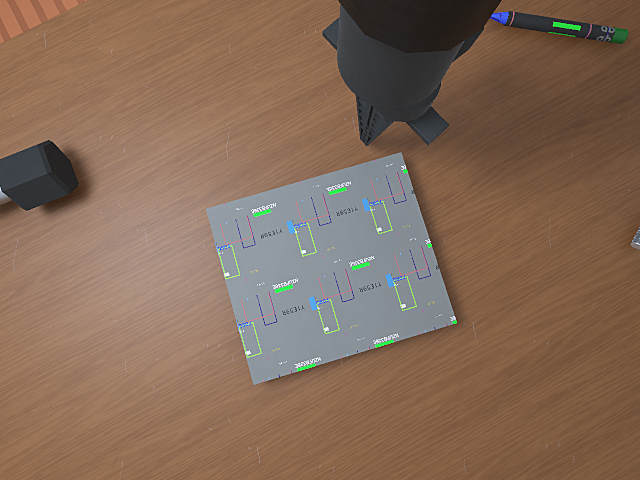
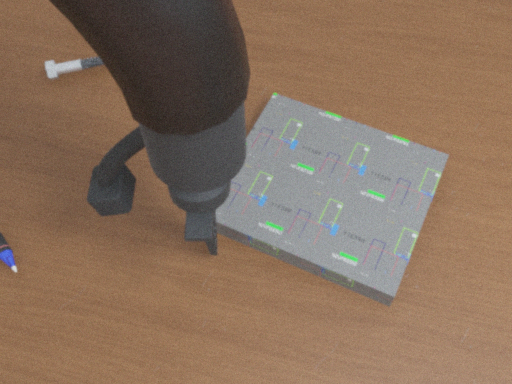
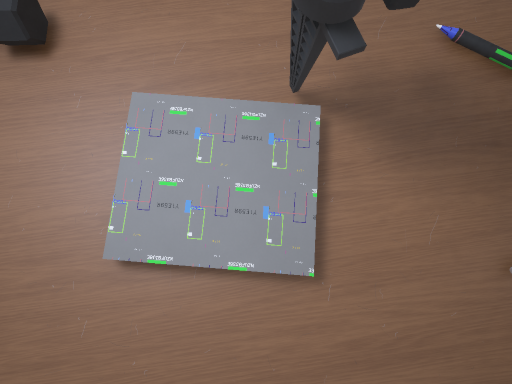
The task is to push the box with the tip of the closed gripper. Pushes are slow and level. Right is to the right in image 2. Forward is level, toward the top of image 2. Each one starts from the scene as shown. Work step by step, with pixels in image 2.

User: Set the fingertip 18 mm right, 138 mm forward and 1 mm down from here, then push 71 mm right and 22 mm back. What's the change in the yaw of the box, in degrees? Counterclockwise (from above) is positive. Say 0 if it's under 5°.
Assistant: Center of mass: (326, 190)
Path: (236, 129) to (306, 146)
Looking along the push, its line passes 44 mm left of the center of mass.
Pushing on the left turns it clockwise.
Answer: -13

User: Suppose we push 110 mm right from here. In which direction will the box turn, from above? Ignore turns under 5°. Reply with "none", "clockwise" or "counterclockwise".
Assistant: Center of mass: (326, 190)
Path: (214, 250) to (337, 250)
Looking along the push, its line passes 65 mm right of the center of mass.
Pushing on the right turns it counterclockwise.
Answer: counterclockwise

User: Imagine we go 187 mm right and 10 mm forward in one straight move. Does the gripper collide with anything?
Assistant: Path of the gripper's tip: (214, 250) to (421, 239)
Height above the table: 12 mm to 12 mm
After 33 mm, a finger hits the box at (254, 237).
Answer: Yes.

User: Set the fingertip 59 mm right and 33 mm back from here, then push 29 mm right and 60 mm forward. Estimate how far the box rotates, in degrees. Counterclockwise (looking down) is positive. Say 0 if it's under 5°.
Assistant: Center of mass: (326, 190)
Path: (280, 284) to (310, 223)
The line of the push goes through the center of mass.
That leaves almost no lever to turn it.
Answer: 0

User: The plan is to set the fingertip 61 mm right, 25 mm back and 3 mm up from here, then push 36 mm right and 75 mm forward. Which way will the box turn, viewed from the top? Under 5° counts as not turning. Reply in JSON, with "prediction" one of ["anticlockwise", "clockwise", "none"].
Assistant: Center of mass: (326, 190)
Path: (283, 275) to (319, 200)
Looking along the push, its line passes 1 mm left of the center of mass.
That leaves almost no lever to turn it.
Answer: {"prediction": "none"}

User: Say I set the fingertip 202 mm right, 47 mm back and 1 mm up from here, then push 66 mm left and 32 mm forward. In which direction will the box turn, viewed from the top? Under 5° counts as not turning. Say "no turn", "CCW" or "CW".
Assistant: Center of mass: (326, 190)
Path: (449, 298) to (367, 264)
Looking along the push, its line passes 58 mm left of the center of mass.
Pushing on the left turns it clockwise.
Answer: CW
